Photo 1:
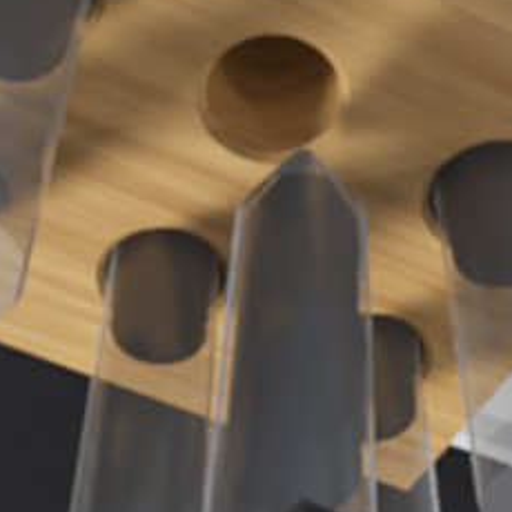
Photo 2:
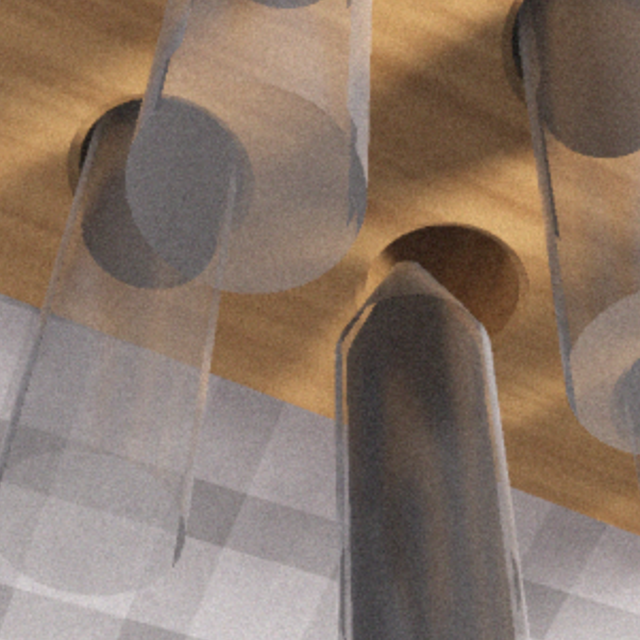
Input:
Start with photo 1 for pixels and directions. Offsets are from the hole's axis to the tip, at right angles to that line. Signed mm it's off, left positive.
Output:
-4.0 mm
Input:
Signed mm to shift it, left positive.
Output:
4.0 mm
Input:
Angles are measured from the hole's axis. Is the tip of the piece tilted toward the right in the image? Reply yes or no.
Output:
yes
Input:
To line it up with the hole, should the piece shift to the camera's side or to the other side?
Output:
the camera's side
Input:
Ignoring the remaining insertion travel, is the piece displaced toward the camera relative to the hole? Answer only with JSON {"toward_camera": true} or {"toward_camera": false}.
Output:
{"toward_camera": false}
